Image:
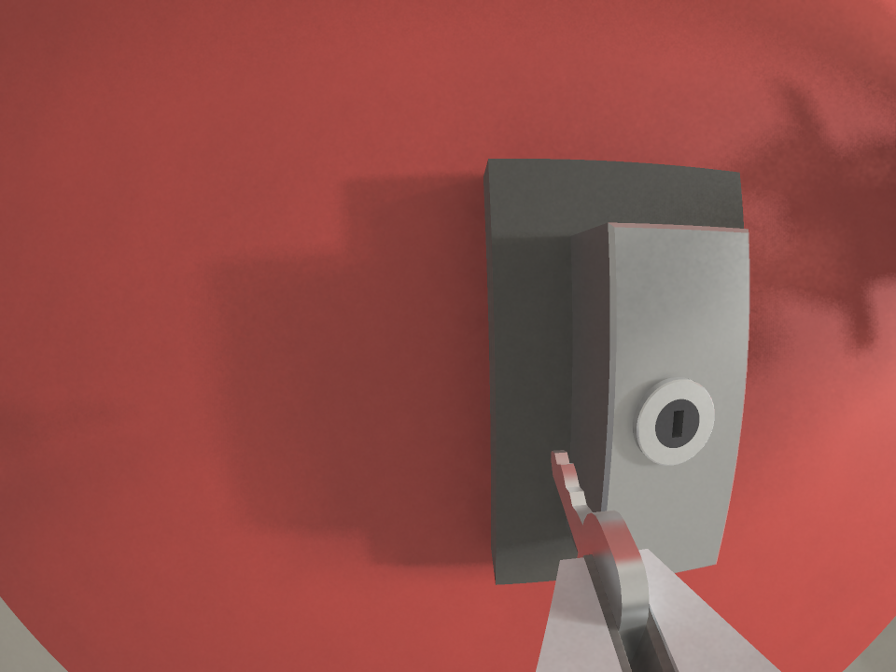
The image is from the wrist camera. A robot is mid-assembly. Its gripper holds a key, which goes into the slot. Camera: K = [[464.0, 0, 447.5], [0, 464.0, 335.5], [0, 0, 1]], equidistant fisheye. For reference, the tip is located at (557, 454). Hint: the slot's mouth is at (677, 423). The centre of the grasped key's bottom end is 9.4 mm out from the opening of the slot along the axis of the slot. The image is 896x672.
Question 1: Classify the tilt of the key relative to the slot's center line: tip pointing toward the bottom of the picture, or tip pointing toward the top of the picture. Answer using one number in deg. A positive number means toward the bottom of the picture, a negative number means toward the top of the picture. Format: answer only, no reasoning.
-11
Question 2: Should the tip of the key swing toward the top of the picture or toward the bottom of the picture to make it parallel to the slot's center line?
Down
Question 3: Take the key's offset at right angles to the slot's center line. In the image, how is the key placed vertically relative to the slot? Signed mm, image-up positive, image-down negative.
-2 mm
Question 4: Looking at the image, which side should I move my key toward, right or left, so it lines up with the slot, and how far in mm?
Right, 33 mm
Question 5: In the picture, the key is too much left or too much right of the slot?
Too much left
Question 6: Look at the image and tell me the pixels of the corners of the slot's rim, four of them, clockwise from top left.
(673, 411), (683, 410), (681, 436), (671, 437)
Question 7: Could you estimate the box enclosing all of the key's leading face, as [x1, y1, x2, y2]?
[550, 449, 563, 458]
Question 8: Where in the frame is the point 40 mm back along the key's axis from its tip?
(609, 598)
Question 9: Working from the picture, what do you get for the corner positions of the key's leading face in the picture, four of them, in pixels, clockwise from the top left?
(551, 450), (563, 449), (562, 457), (550, 458)
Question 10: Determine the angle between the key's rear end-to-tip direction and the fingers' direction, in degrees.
0°
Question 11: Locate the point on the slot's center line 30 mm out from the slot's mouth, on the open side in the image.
(743, 469)
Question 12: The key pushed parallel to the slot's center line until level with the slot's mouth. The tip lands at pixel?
(548, 439)
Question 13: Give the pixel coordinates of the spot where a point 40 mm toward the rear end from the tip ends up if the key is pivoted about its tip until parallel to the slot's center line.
(615, 559)
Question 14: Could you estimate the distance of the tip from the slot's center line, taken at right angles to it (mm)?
33 mm
